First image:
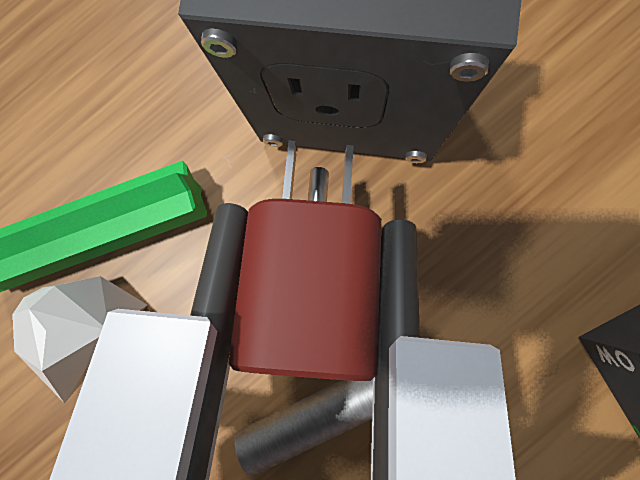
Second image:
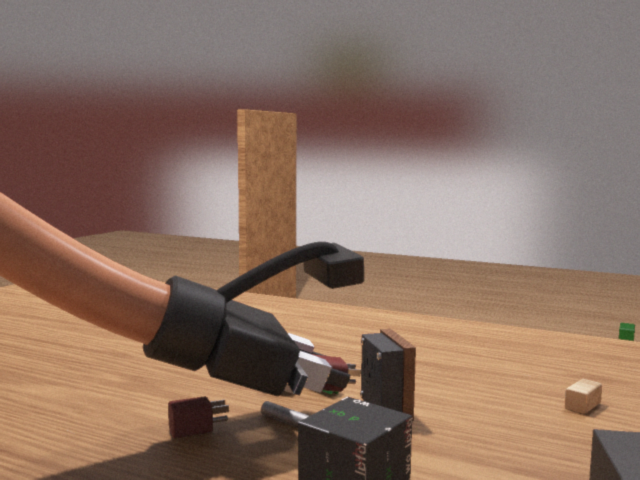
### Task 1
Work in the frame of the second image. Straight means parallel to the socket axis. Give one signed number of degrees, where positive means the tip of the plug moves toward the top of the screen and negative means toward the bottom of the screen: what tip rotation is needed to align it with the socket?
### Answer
9
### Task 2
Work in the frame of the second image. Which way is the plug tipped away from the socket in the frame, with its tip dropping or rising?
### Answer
dropping
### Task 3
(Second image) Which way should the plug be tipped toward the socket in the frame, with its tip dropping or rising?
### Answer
rising
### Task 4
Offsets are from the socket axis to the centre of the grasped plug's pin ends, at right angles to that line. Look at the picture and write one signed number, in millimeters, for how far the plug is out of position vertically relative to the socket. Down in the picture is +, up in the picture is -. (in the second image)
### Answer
+4.9 mm
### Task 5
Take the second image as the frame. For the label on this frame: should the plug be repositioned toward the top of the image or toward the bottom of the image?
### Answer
Top
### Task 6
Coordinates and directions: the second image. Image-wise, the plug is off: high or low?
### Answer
Low
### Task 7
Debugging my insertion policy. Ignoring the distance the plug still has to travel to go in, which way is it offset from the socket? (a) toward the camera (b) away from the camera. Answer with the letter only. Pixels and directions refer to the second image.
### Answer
b
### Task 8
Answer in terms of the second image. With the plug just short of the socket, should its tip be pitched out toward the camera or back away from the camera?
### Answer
Out toward the camera
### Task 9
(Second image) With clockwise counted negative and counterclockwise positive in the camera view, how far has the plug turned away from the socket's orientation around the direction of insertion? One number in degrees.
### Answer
-4°
